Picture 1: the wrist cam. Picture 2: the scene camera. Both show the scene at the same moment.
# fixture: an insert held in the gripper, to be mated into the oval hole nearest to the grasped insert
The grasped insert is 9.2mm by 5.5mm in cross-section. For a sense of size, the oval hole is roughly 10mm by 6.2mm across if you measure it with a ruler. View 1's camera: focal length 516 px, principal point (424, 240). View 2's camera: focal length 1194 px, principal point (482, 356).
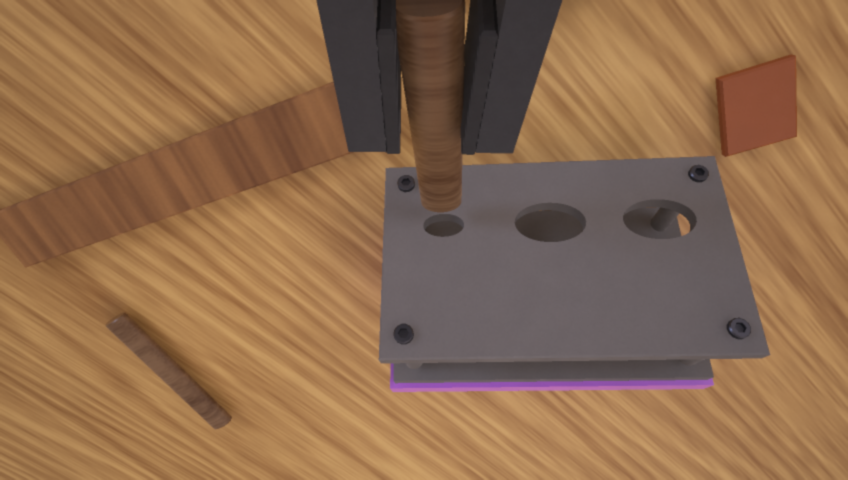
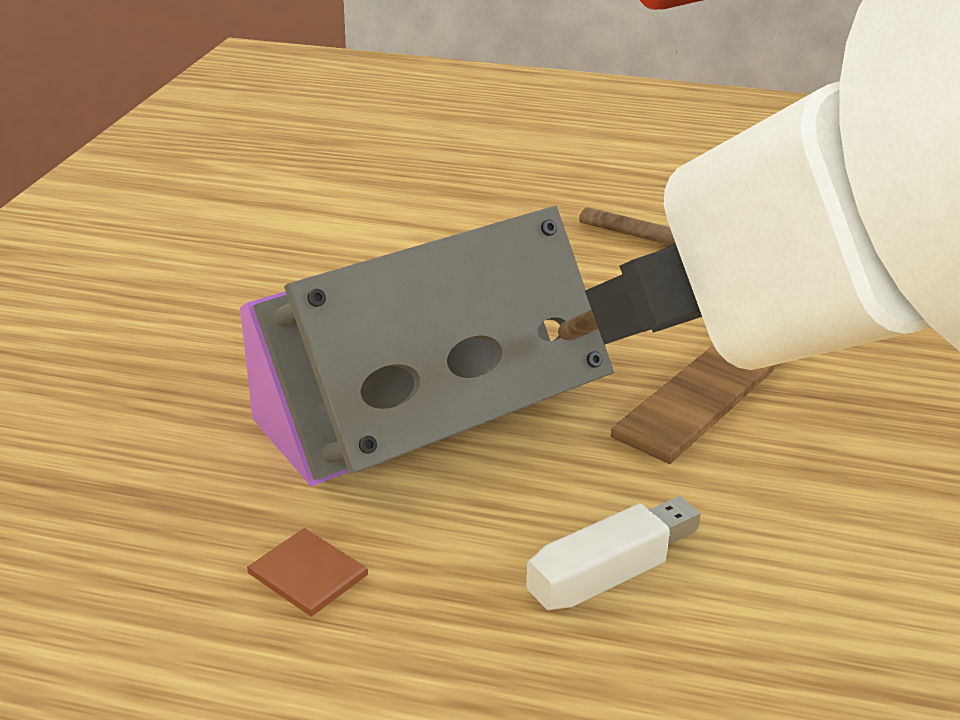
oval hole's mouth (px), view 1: (443, 225)
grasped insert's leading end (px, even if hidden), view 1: (441, 202)
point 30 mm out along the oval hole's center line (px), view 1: (438, 155)
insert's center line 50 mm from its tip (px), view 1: (431, 48)
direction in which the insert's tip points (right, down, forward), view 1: [0.06, 0.36, 0.93]
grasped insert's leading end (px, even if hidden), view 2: (571, 329)
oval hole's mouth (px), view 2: (552, 329)
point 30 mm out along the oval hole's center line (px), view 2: (613, 309)
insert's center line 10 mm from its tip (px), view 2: (590, 321)
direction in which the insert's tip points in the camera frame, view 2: [-0.43, 0.20, 0.88]
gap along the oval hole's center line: 8 mm
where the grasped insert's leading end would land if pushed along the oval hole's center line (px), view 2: (555, 335)
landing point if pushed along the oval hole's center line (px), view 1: (442, 218)
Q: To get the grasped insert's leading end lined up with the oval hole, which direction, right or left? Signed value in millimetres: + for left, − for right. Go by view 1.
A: 0
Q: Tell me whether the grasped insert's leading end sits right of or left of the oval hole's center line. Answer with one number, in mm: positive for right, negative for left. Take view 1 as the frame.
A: 0
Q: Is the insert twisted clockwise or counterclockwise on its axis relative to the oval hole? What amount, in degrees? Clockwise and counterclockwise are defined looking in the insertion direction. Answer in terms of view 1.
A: 0 degrees
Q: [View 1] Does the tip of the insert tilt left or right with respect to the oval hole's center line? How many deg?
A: 0 degrees
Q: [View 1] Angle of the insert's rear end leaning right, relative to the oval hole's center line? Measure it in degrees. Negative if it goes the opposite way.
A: 0
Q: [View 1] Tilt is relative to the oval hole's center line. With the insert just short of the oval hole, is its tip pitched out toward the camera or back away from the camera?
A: Back away from the camera
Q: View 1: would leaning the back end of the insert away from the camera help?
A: yes
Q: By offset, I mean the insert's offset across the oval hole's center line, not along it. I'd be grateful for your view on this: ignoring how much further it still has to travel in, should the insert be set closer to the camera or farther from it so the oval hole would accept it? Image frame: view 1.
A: closer
